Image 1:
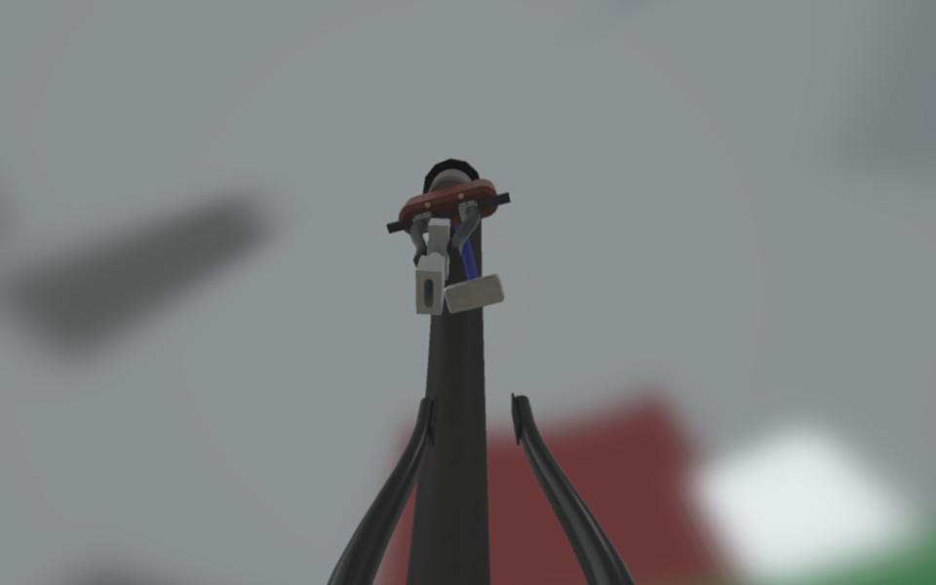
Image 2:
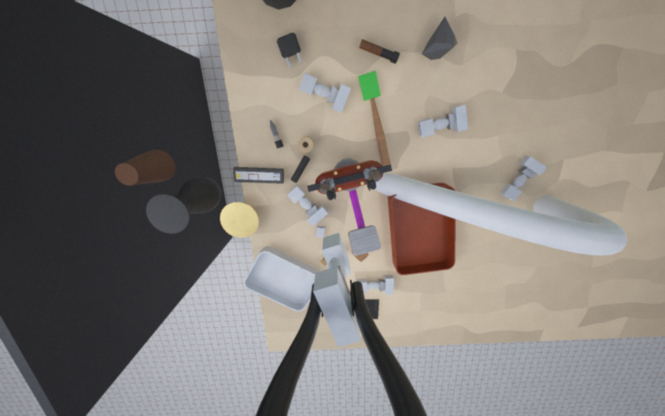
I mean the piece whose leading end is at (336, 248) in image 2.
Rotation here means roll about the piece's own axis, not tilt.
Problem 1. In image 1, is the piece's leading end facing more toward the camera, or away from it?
toward
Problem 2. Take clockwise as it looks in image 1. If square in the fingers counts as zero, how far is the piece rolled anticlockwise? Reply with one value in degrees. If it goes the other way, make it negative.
-18
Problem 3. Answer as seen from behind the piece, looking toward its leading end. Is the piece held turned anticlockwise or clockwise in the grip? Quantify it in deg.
anticlockwise, 18°
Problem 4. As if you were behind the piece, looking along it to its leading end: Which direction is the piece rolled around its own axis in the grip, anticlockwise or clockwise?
anticlockwise
